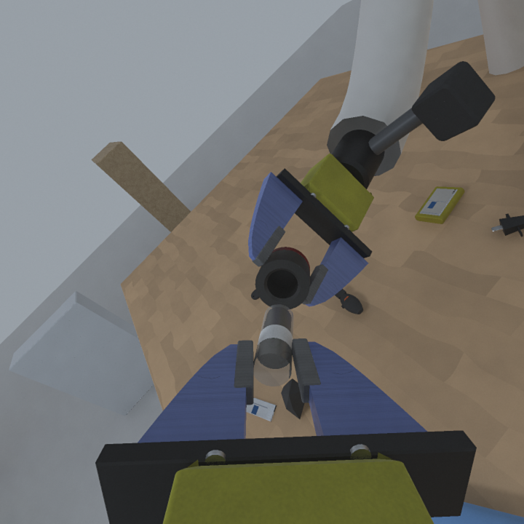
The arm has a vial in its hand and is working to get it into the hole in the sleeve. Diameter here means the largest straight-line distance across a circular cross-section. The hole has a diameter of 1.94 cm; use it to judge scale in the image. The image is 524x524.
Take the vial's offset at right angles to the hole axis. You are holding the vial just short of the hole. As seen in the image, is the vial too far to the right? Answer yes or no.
Yes
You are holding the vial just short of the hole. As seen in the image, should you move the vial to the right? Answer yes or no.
No
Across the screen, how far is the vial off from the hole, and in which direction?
2.2 mm to the right
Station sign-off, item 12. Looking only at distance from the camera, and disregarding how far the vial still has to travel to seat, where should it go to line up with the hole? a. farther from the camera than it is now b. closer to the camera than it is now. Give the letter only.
b
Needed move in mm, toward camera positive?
5.9 mm
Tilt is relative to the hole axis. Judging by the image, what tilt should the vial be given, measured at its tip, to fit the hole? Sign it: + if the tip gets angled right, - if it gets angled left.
2°
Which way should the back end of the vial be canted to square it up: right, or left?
It should be canted left.
